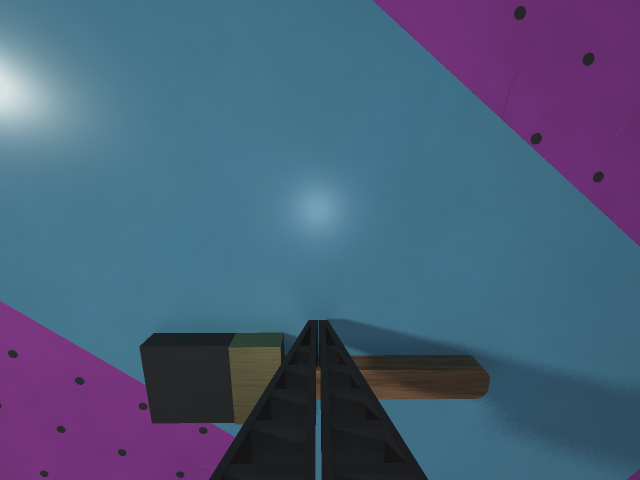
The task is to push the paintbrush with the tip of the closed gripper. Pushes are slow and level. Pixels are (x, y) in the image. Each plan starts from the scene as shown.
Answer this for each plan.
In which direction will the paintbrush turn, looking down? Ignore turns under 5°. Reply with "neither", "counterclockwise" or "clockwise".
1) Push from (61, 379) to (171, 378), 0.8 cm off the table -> neither
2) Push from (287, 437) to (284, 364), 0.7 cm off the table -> neither
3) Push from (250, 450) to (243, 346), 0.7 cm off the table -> clockwise
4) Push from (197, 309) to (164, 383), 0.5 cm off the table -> counterclockwise
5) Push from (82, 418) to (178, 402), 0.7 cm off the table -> neither
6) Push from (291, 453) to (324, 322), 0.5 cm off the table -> counterclockwise
